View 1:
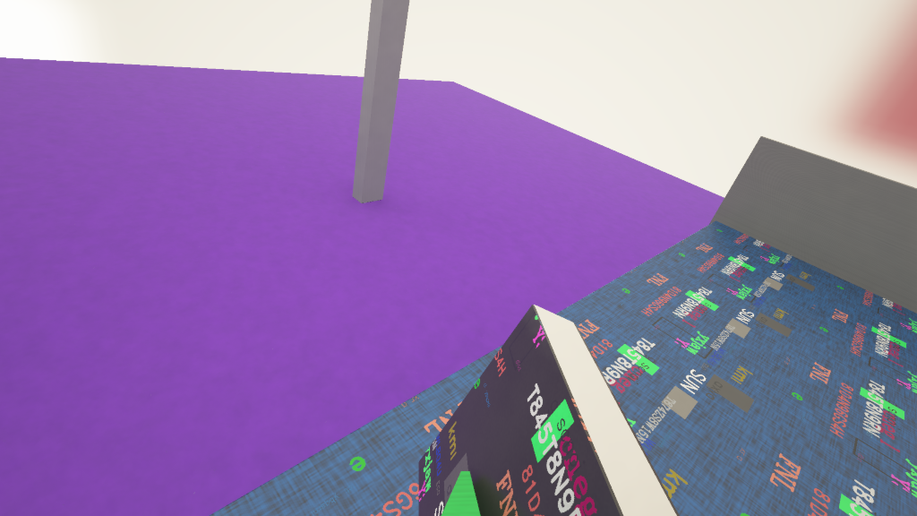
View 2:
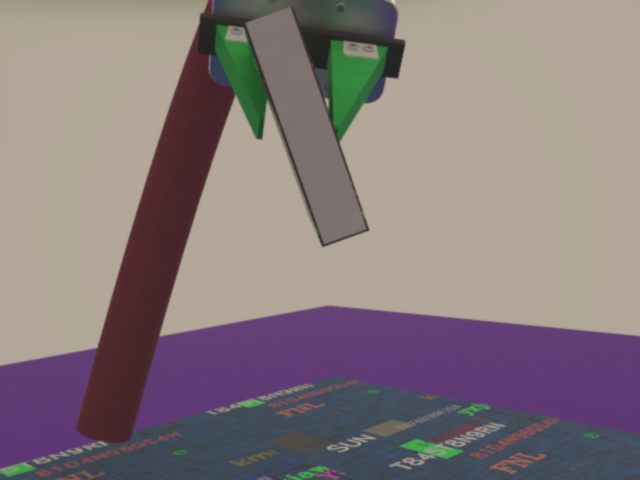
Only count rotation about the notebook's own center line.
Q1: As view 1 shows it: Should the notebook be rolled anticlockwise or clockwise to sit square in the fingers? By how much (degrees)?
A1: anticlockwise, 26 degrees
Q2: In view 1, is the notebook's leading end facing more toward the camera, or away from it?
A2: away
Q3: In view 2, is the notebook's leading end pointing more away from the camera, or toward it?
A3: toward
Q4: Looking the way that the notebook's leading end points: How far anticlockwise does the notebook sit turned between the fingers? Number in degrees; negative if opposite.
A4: -26
